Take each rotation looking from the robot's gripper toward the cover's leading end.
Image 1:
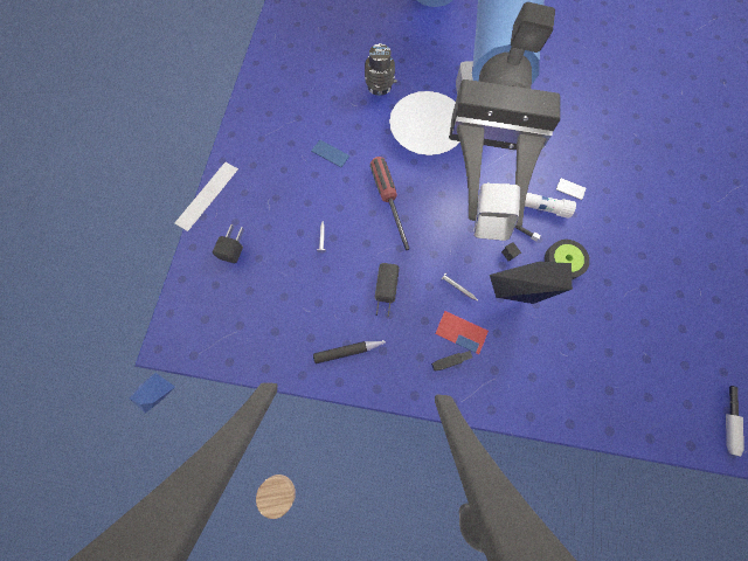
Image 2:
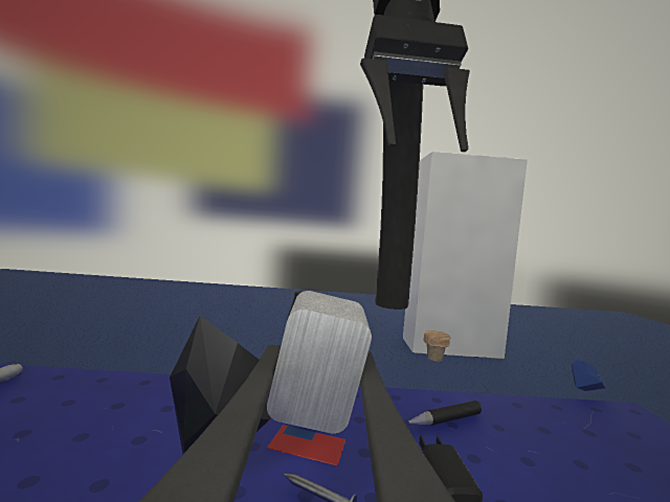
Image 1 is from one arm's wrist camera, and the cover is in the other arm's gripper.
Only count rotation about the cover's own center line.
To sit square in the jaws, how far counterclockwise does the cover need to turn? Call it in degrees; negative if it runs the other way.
10

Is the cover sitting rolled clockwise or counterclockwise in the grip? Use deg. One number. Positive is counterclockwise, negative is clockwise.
-10
